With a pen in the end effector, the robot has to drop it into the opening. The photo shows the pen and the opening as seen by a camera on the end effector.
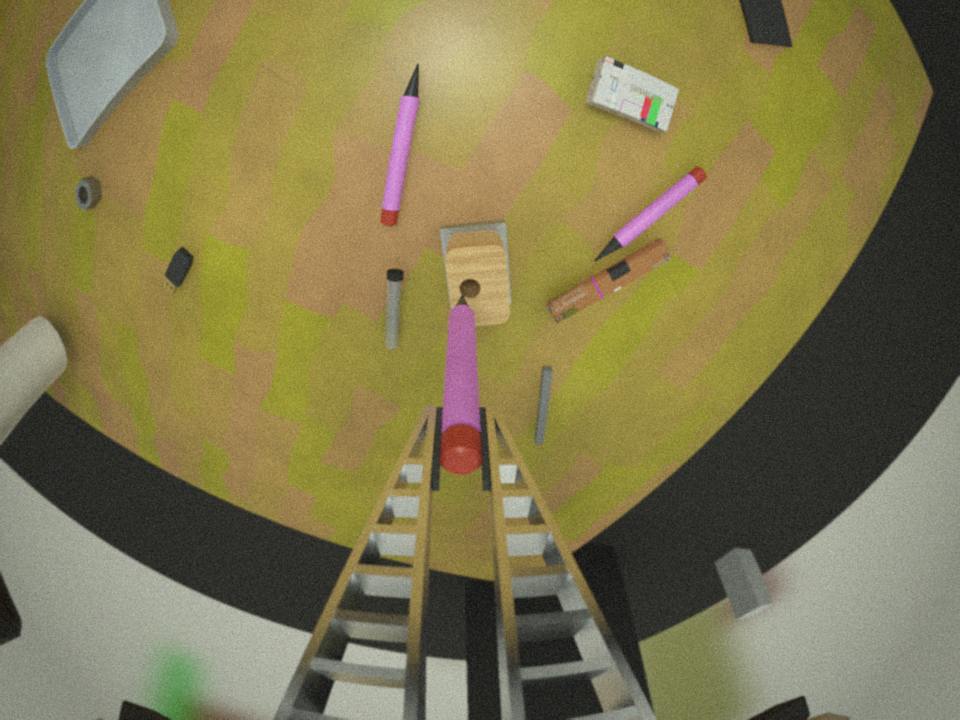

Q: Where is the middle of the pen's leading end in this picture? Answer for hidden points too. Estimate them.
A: (462, 295)

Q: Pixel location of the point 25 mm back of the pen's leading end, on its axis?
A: (461, 319)

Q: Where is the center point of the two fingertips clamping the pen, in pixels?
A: (461, 411)

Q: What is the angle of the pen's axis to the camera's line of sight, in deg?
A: 24.3

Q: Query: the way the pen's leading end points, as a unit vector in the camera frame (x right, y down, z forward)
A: [-0.04, -0.56, 0.83]

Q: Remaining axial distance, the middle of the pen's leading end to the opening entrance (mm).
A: 32.3 mm

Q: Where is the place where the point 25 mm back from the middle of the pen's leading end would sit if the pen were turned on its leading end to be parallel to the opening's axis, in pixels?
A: (461, 319)

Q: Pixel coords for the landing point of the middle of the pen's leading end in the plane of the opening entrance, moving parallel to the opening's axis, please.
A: (462, 272)

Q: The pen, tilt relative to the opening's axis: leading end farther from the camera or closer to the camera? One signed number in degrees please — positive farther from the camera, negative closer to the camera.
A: 0.0

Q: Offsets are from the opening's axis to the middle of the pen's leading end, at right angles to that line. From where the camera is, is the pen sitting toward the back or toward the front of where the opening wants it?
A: front
